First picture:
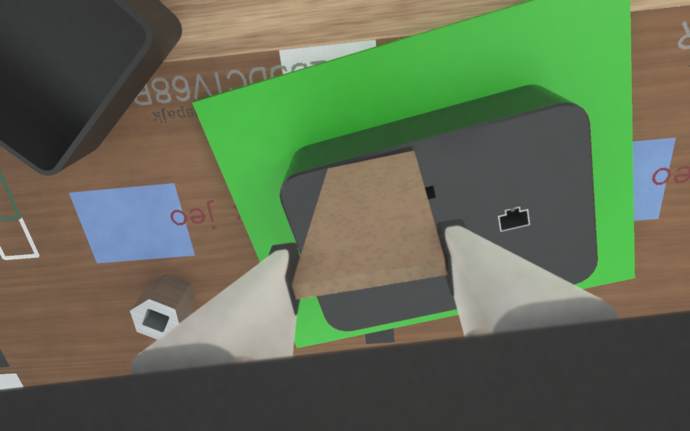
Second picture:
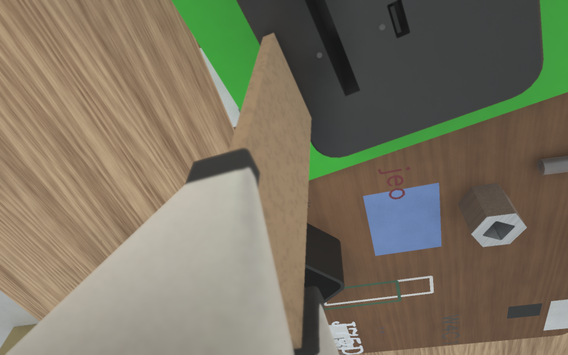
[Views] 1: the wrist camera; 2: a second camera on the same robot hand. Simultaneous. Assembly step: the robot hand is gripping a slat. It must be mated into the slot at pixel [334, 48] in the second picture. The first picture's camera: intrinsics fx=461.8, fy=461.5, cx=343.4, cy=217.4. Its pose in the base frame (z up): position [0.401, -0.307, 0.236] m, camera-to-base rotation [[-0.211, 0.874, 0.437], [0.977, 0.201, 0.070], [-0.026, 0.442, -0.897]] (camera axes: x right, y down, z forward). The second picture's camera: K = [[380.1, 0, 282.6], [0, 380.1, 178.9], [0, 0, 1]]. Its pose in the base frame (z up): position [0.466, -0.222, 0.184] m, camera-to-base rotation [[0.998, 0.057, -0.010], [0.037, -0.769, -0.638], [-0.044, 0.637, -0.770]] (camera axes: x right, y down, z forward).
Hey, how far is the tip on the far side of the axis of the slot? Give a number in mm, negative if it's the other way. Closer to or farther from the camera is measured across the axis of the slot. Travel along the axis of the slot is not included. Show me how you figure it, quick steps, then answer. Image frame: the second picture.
The second picture: tip at (289, 80), slot at (334, 48)
The first picture: tip at (371, 164), slot at (391, 202)
Let g be the gap along the axis, d the offset away from the second picture's camera, and s the offset to the right in the second picture
s ≈ -17.3 mm
In the second picture it looks 7.8 mm out along the axis: 0.36 g + 0.92 d + 0.15 s = 7.8
In the first picture it looks -17.6 mm out along the axis: 0.42 g - 0.26 d + 0.87 s = -17.6
Solving: g = 0.7 mm, d = 11.0 mm
Answer: 11.0
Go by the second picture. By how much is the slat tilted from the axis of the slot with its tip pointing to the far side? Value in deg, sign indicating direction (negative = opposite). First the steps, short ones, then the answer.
If it were straight, the slat would be seen about 25° from end-on
It's seen about 28° from end-on
Its rear end leans 28 - 25 = 3° to the far side, so its tip points to the near side
Answer: -3
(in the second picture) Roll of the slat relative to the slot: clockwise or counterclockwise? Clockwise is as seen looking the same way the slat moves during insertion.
Clockwise
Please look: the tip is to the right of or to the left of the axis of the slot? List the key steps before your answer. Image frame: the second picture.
Tip at (289, 80), slot at (334, 48)
Gap along the axis ≈ 0.7 mm
Pushed straight in, it lands at (289, 79)
Its miss has a component of 46.3 px left
Scale that way ≈ 2.68 px/mm
Offset = 46.3 / 2.68 = 17.3 mm
Answer: Left
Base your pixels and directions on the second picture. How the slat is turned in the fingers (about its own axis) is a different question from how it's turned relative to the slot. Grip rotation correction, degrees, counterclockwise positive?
-3°
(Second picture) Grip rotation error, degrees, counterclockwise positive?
+3°
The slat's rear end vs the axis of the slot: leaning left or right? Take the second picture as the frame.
Left
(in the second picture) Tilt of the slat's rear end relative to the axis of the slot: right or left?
Left
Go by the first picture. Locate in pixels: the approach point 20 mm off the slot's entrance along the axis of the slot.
(394, 222)
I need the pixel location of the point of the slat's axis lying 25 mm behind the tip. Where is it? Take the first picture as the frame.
(370, 183)
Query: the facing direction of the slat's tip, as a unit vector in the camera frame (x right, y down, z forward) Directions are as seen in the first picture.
[0.06, -0.40, 0.91]
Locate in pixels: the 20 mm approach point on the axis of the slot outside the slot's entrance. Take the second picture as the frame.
(338, 71)
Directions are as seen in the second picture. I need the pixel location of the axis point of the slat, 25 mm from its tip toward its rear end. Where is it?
(283, 115)
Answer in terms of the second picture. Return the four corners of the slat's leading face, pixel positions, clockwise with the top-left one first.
(263, 36), (273, 32), (311, 117), (301, 120)
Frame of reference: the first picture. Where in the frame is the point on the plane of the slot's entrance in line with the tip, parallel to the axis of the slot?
(371, 163)
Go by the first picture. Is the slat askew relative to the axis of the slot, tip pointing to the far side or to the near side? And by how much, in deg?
Far side, 3 deg
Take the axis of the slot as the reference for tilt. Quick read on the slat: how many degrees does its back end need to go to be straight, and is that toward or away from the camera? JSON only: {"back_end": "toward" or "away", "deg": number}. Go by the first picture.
{"back_end": "away", "deg": 3}
